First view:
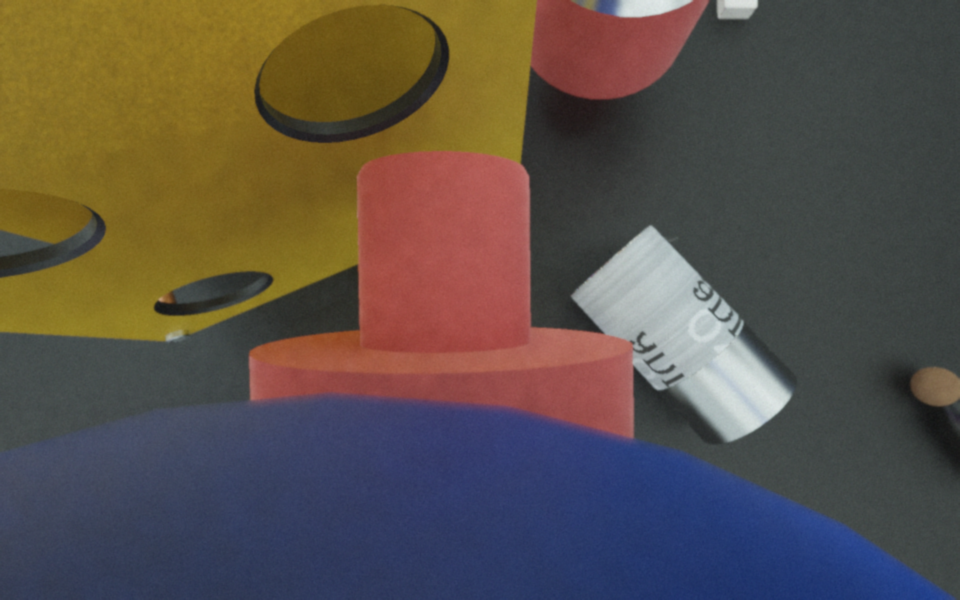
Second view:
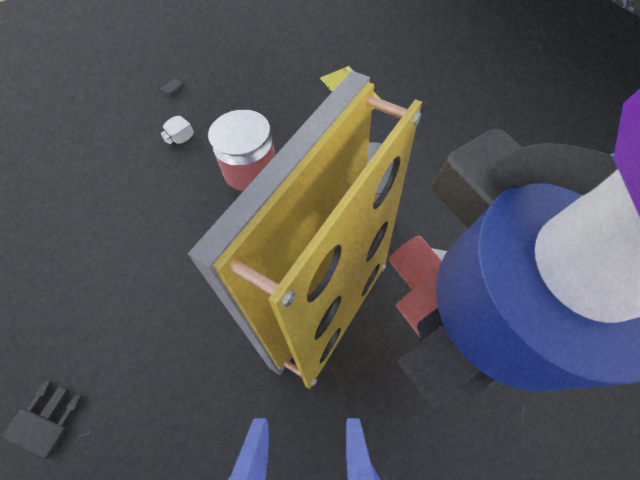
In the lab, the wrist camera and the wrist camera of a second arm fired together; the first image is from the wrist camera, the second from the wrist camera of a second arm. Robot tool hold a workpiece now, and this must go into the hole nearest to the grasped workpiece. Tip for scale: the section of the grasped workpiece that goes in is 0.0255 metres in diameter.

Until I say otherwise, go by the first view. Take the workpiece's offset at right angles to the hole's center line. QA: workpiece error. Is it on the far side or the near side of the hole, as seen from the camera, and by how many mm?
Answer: Far side, 4 mm
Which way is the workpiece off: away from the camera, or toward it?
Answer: away
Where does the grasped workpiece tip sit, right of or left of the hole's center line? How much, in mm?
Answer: right, 7 mm
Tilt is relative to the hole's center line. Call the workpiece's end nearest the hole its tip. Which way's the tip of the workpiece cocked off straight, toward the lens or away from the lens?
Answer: Toward
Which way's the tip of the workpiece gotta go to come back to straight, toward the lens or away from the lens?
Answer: Away
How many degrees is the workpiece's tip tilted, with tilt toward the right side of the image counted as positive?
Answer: 22°
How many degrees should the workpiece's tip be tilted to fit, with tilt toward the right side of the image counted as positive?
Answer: -22°
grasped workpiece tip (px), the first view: [444, 173]
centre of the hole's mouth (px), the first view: [358, 85]
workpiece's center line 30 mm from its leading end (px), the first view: [446, 371]
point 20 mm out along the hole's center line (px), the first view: [407, 206]
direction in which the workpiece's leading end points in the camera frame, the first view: [-0.01, -1.00, -0.03]
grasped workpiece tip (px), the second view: [404, 247]
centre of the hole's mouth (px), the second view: [377, 241]
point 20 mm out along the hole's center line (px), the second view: [405, 256]
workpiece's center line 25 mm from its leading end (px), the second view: [429, 278]
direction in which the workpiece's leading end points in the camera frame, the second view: [-0.57, -0.76, 0.30]
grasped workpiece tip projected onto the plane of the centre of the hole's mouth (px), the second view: [381, 236]
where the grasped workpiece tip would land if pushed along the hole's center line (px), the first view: [404, 81]
